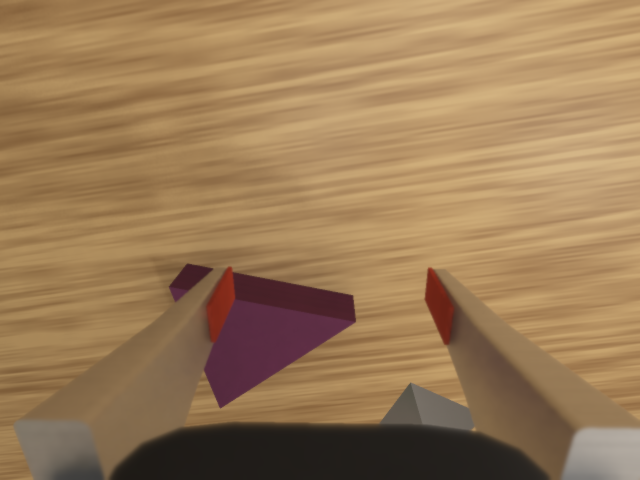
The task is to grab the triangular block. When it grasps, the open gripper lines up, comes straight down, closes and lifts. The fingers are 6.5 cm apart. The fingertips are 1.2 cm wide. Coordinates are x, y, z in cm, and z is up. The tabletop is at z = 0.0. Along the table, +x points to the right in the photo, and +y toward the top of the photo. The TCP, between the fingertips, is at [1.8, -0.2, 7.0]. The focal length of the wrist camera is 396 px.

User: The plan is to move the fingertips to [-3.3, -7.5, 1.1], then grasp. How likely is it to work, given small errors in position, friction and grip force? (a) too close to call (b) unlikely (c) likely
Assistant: b

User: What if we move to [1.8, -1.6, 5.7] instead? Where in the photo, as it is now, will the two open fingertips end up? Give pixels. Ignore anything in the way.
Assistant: [244, 297] and [414, 298]

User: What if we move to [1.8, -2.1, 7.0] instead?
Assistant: [238, 328] and [420, 330]
